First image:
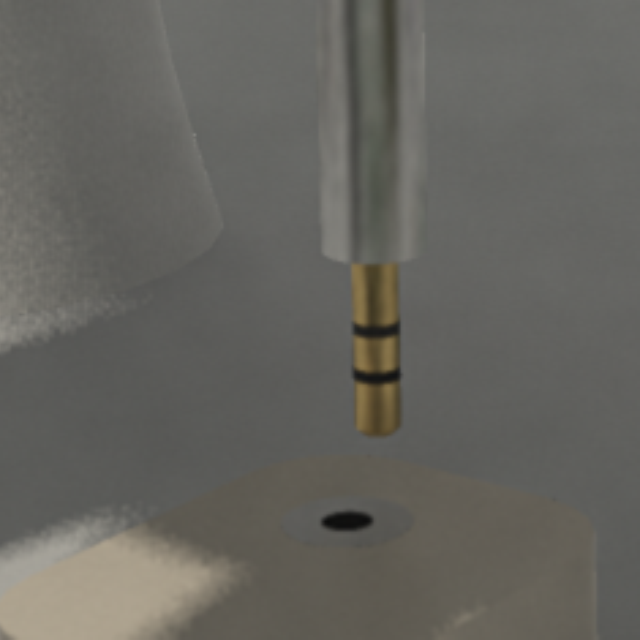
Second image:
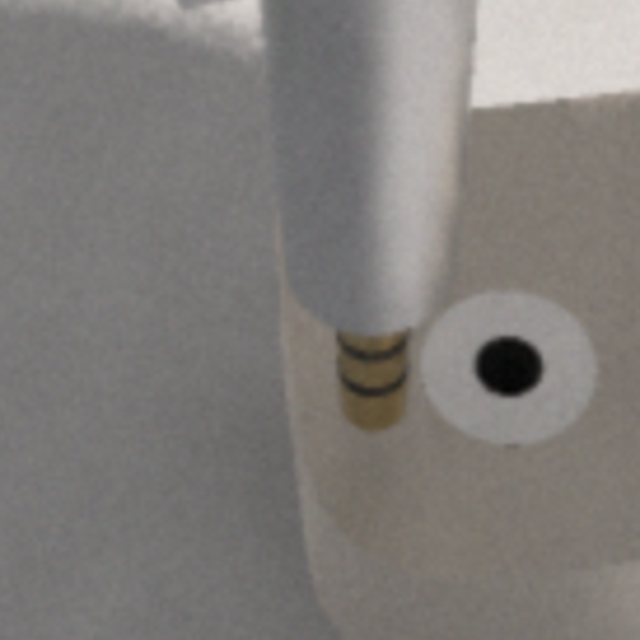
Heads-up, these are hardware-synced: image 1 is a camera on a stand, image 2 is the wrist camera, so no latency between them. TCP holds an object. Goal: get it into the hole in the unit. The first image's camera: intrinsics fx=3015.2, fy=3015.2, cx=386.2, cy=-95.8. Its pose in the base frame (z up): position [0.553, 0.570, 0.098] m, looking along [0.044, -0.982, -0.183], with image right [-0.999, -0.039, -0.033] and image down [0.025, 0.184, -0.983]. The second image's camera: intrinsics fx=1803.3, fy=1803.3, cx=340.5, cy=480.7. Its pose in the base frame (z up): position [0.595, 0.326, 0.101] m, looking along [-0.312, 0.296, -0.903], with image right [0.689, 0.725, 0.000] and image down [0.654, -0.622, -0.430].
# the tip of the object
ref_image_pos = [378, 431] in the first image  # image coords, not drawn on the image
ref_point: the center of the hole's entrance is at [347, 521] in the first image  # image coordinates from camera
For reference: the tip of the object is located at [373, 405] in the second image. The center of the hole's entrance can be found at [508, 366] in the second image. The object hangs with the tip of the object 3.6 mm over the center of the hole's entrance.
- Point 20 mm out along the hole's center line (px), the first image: [337, 253]
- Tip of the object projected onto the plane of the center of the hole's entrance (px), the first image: [379, 478]
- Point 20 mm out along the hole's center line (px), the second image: [546, 146]
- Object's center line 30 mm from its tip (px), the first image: [370, 35]

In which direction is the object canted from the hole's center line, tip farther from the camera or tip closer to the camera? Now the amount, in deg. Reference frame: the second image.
0 deg
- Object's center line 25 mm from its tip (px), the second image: [370, 107]

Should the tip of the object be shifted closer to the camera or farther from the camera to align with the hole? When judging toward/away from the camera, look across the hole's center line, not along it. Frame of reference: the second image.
Farther

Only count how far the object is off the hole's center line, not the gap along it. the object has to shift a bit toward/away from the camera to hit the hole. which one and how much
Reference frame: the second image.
away, 5.2 mm
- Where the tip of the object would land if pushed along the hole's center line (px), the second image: [372, 437]
